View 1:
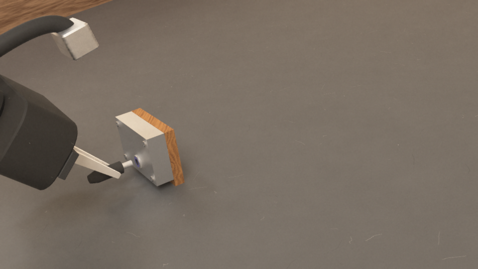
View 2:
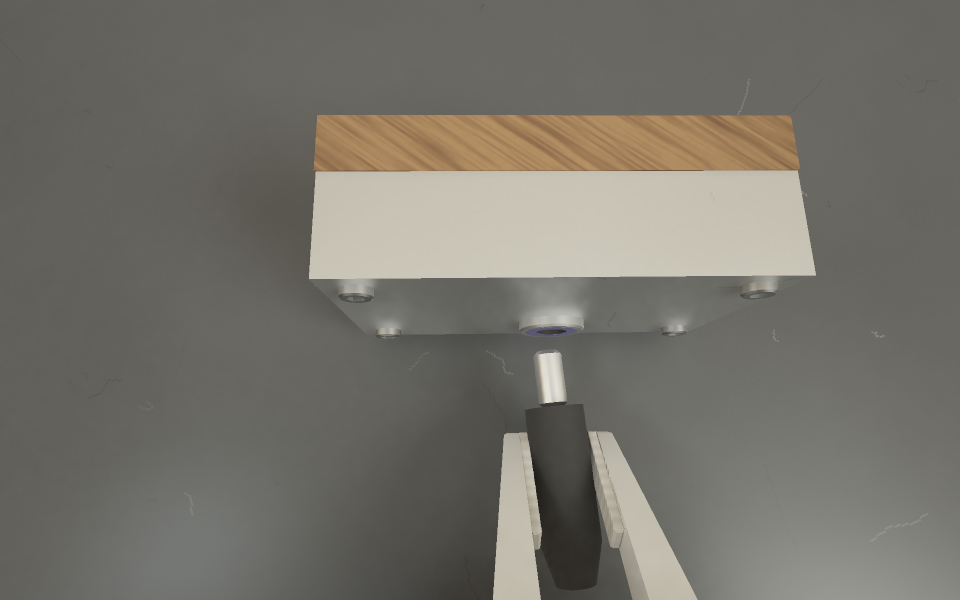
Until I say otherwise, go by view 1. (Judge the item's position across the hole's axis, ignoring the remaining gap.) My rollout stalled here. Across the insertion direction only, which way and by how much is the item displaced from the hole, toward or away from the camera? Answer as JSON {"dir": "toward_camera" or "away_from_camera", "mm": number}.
{"dir": "away_from_camera", "mm": 0.9}
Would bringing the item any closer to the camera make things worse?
No
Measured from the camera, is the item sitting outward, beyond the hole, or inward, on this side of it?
Outward
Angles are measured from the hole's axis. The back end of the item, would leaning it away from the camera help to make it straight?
Yes
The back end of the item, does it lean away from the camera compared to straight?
No
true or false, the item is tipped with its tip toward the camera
false
